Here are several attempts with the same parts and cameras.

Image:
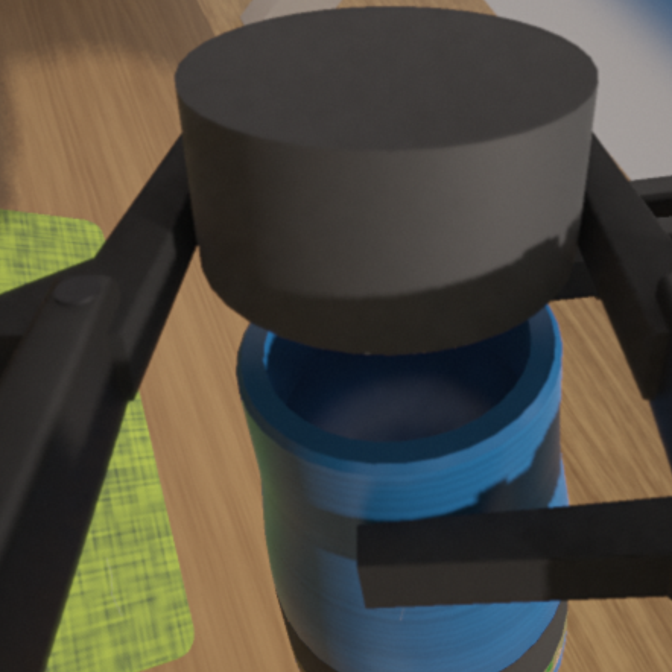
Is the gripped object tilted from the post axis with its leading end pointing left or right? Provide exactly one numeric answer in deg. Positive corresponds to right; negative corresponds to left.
-5
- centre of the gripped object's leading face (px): (386, 230)
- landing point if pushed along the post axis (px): (396, 317)

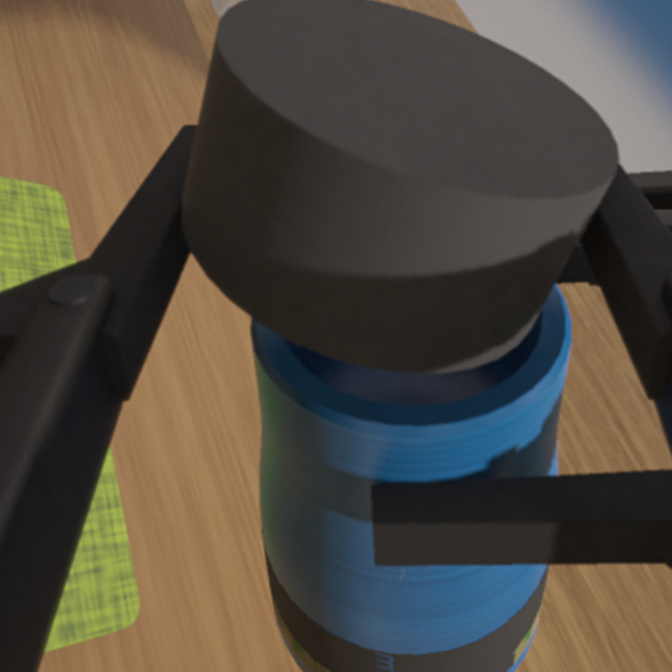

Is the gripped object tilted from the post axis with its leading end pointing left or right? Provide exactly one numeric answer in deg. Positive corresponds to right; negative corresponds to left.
-18
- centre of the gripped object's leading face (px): (366, 234)
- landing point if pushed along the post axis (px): (367, 303)

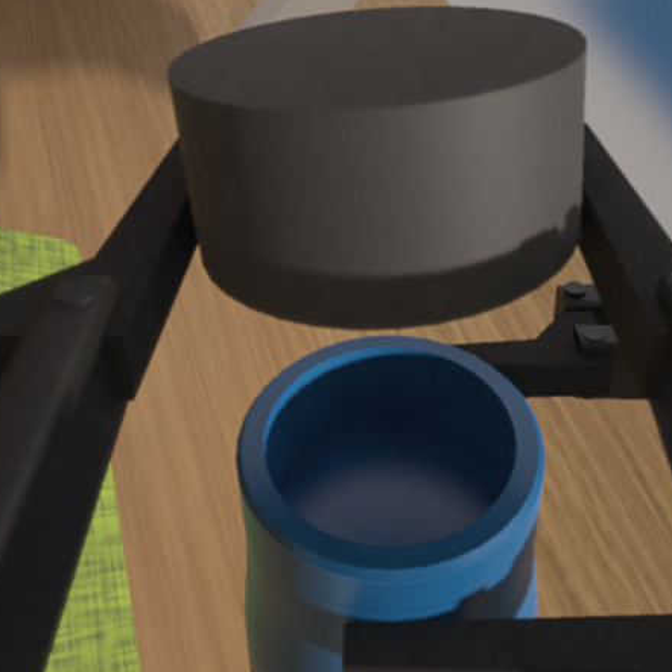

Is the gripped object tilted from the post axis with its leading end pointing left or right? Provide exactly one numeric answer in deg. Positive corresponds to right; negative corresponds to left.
+4
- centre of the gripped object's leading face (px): (388, 222)
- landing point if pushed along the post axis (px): (389, 409)

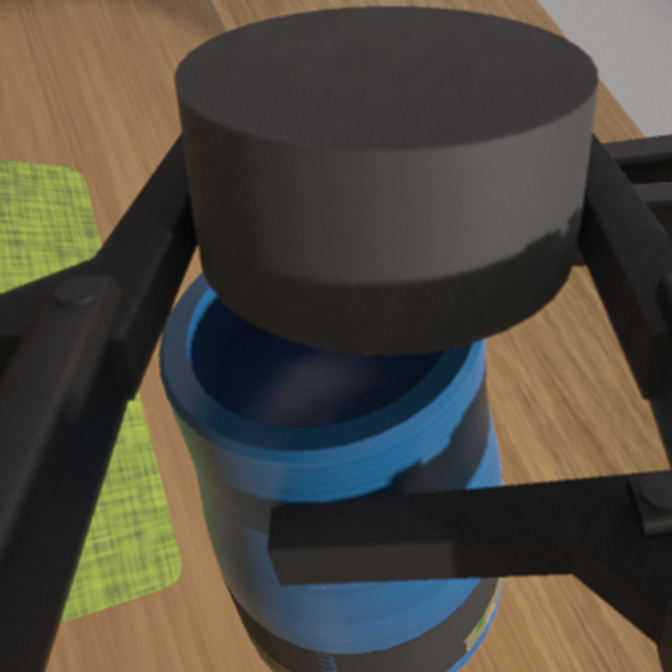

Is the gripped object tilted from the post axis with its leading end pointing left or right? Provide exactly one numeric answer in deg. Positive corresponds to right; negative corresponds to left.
-6
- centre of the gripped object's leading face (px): (386, 230)
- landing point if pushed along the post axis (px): (393, 291)

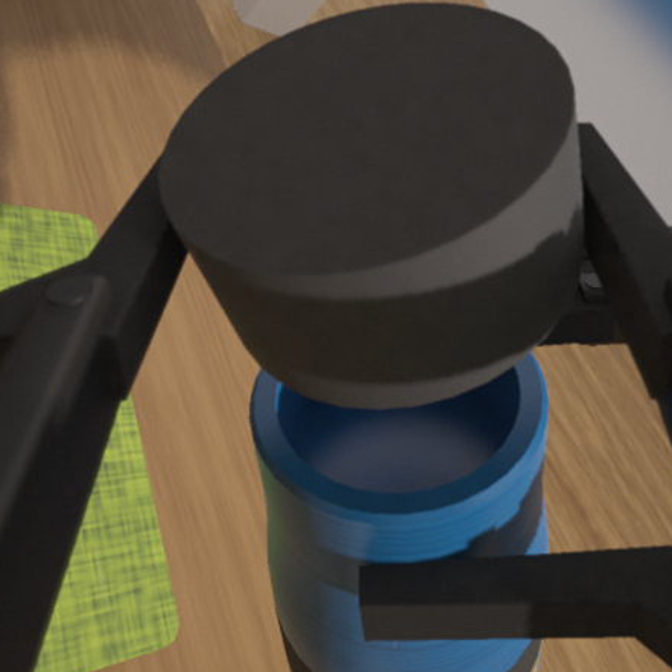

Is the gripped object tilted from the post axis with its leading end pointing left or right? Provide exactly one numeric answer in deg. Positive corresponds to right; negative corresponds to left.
+10
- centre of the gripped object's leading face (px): (400, 247)
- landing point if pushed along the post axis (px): (407, 375)

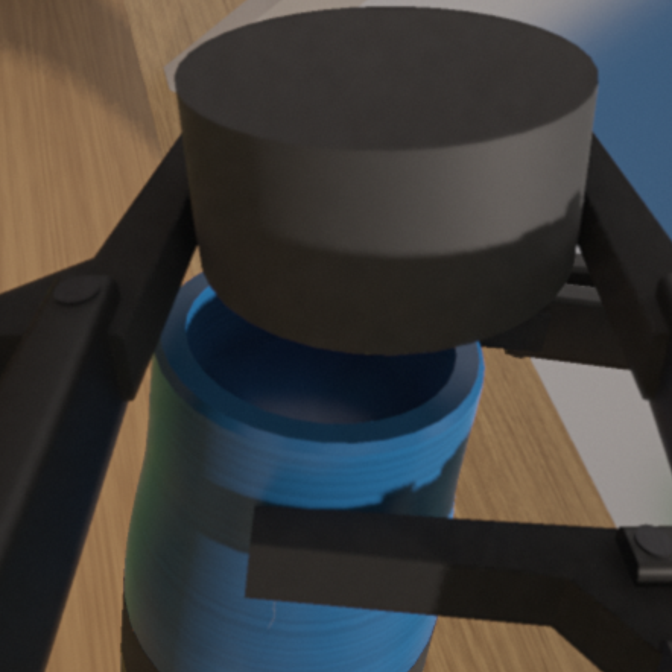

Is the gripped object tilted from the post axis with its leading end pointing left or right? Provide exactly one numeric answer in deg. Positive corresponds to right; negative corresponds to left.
+9
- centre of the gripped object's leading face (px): (386, 230)
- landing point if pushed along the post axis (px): (369, 325)

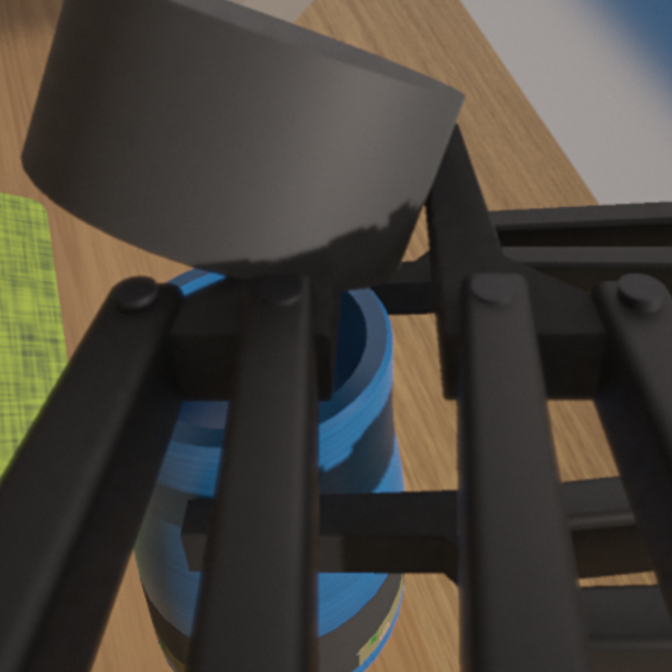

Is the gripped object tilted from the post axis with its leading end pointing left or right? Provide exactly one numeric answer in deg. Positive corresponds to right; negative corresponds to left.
-24
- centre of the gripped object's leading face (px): (223, 202)
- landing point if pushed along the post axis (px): (245, 368)

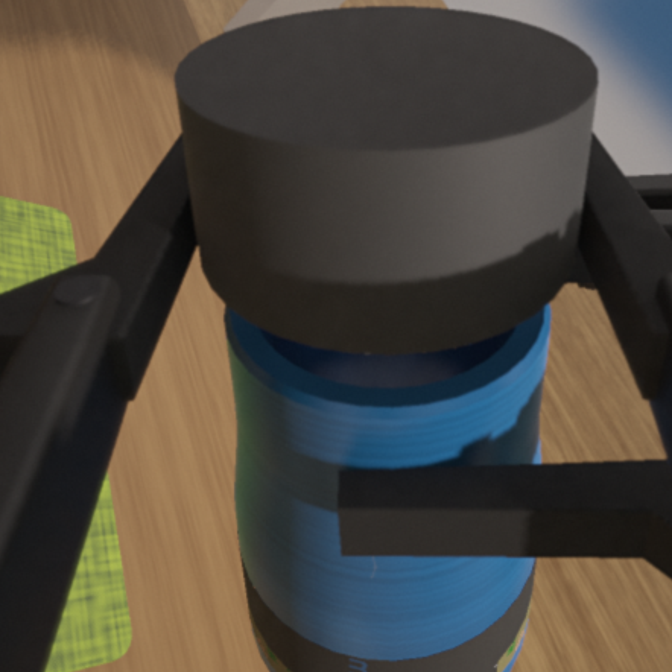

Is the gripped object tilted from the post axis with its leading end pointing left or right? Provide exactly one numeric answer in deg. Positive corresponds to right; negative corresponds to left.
0
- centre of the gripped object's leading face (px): (386, 230)
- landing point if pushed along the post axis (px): (386, 291)
